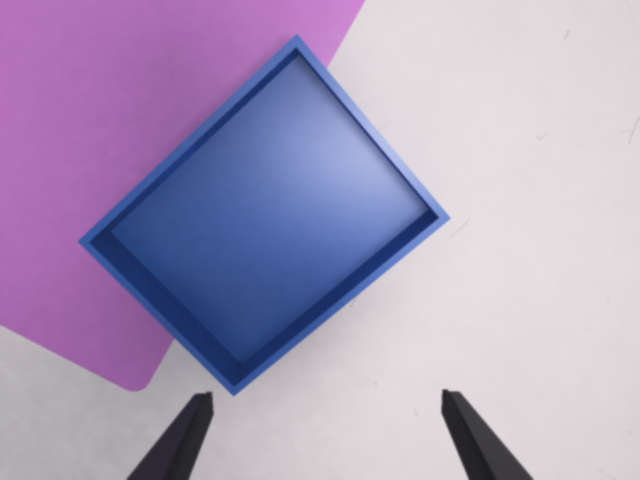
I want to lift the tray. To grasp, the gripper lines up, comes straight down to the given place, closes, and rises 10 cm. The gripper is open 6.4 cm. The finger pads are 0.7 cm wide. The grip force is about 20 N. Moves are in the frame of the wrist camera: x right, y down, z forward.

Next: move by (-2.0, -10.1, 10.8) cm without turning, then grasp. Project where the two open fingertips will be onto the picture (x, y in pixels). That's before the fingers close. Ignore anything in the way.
(220, 129) and (348, 127)

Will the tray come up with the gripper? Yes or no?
No

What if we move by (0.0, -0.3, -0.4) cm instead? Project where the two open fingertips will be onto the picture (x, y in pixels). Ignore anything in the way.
(210, 395) and (444, 393)

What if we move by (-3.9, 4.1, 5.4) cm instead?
(142, 462) and (306, 461)

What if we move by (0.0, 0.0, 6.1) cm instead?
(245, 352) and (404, 351)

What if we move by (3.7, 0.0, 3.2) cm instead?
(339, 372) and (525, 370)
